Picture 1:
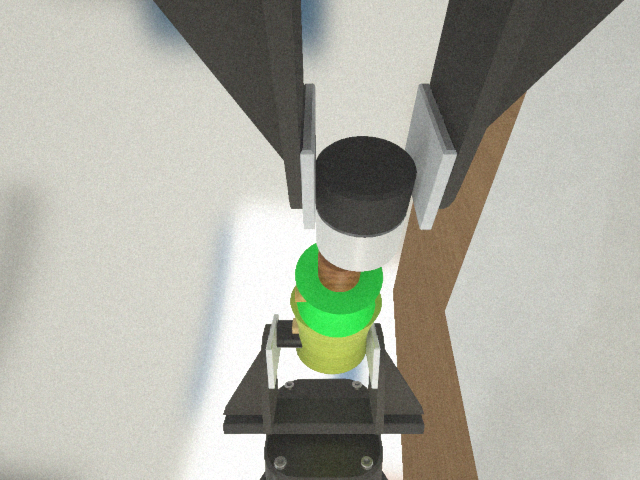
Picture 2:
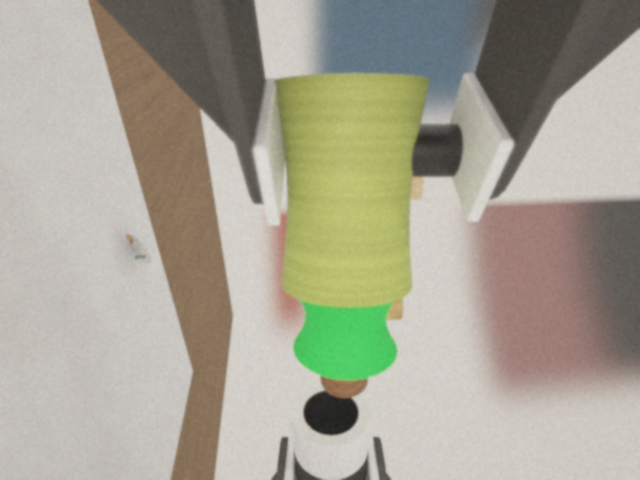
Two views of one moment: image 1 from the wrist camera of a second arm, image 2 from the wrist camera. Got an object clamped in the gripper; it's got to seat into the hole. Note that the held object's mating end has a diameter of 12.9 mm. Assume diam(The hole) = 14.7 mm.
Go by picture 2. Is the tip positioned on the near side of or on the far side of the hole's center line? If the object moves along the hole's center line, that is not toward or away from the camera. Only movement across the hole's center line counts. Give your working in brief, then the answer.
Picture 2: tip at [344, 381], hole at [330, 411]
Picture 1: tip at [341, 252], hole at [356, 237]
Let g be the gap along the axis, d the offset away from picture 2's camera, and s the offset to the right in picture 2
s ≈ 3.6 mm
In picture 2 it looks 7.2 mm out along the axis: 0.67 g + 0.74 d - 0.02 s = 7.2
In picture 1 it looks 4.6 mm out along the axis: 0.66 g - 0.74 d + 0.15 s = 4.6
Solving: g = 8.5 mm, d = 2.1 mm
So: Far side

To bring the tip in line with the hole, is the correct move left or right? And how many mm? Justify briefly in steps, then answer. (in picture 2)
Tip at [344, 381], hole at [330, 411]
Gap along the axis ≈ 8.6 mm
Pushed straight in, it lands at [343, 405]
Its miss has a component of 12.8 px right
Scale that way ≈ 3.6 px/mm
Offset = 12.8 / 3.6 = 3.6 mm
So: 3.6 mm left

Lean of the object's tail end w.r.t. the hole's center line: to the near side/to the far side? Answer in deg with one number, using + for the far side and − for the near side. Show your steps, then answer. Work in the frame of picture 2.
If it were straight, the object would be seen about 46° from end-on
It's seen about 51° from end-on
Its tail end leans 51 - 46 = 5° to the far side, so its tip points to the near side
So: 5
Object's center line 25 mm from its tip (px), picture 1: [336, 293]
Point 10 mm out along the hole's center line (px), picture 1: [354, 261]
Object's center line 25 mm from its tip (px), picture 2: [345, 298]
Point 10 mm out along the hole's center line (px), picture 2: [330, 382]
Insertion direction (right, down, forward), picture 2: [0.01, 0.92, 0.38]
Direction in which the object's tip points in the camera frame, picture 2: [0.00, 0.95, 0.31]
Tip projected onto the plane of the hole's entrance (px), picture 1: [342, 232]

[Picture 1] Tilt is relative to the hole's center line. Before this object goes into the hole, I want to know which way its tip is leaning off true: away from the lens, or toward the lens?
Toward the lens

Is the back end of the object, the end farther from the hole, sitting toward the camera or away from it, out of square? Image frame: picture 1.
Away from it
